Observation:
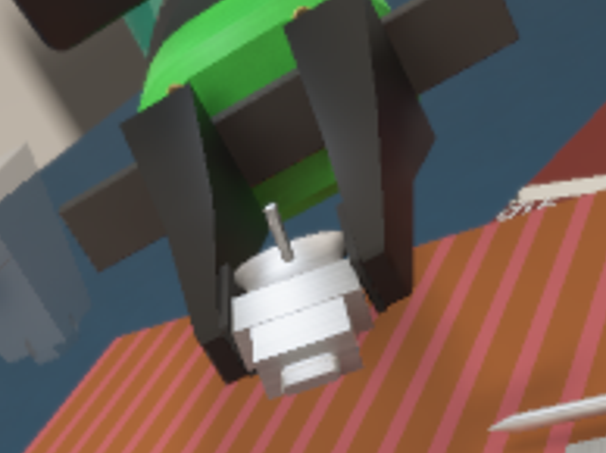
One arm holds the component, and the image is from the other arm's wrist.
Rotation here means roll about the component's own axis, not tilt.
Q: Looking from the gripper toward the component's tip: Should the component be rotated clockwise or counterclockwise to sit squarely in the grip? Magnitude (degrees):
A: 9° clockwise
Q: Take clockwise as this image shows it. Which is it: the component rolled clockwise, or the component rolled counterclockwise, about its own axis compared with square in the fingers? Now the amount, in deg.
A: 9° clockwise
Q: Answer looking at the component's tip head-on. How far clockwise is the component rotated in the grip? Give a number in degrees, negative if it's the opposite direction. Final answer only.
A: 9
